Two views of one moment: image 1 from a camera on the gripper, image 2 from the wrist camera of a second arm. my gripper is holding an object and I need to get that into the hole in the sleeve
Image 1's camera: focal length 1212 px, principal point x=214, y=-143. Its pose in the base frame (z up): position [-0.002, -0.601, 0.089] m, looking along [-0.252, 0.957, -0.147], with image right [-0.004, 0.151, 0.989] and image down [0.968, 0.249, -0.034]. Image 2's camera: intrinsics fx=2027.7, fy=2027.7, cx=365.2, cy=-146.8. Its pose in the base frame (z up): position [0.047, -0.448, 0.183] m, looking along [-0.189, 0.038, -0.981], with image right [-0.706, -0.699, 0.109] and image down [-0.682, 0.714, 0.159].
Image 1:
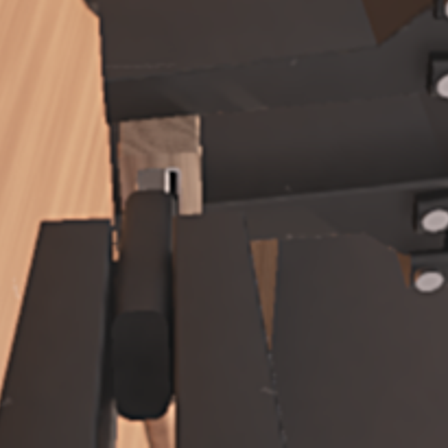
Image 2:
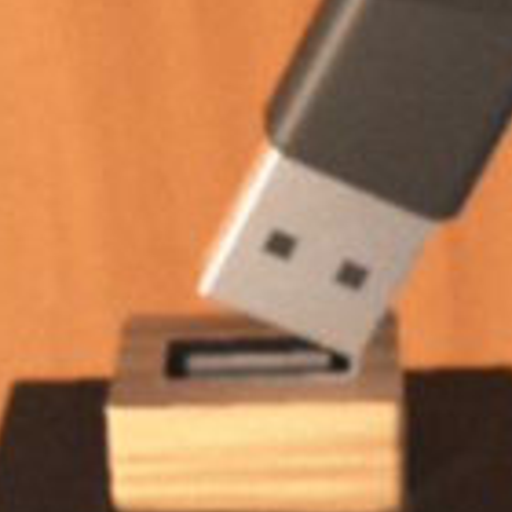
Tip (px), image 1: x=154, y=207
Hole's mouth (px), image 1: x=161, y=200
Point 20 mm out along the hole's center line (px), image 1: x=161, y=312
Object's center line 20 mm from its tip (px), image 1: x=149, y=262
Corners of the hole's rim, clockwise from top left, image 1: x=142, y=171, x=177, y=169, x=180, y=228, x=146, y=230
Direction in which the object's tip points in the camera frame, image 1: [-0.02, -0.07, 1.00]
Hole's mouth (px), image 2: x=257, y=356
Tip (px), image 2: x=279, y=311
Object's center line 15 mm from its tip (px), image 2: x=377, y=130
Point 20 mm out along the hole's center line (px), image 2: x=246, y=88
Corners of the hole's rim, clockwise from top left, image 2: x=167, y=339, x=350, y=333, x=351, y=375, x=161, y=380
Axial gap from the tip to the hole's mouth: 2.8 mm
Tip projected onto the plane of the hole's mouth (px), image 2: x=281, y=347
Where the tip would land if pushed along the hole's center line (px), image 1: x=154, y=193
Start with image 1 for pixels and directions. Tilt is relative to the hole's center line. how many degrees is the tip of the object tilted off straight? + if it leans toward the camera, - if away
-28°
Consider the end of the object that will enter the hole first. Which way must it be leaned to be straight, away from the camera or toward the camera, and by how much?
Toward the camera, 28°
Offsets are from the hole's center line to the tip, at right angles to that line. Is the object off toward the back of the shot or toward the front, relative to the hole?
Toward the front
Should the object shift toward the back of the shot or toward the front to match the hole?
Toward the back
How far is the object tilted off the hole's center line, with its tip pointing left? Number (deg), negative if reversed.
-1
